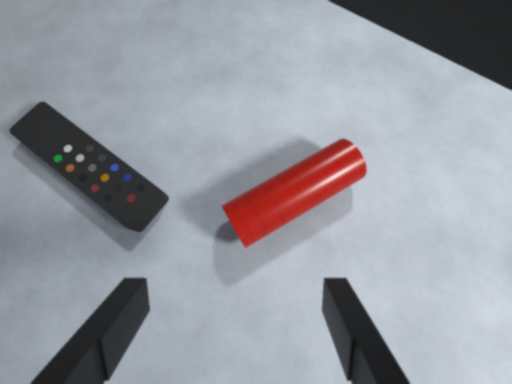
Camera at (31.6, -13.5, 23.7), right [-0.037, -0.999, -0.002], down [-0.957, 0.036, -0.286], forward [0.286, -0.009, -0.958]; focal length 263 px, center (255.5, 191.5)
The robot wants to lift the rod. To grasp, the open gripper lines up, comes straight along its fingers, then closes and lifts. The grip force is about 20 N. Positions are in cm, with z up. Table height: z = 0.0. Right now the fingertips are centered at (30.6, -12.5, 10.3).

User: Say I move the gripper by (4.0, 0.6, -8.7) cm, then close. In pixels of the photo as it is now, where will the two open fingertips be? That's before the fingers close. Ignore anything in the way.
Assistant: (186, 234) and (285, 234)

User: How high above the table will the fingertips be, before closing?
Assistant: 1.6 cm

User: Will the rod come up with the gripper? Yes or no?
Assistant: No
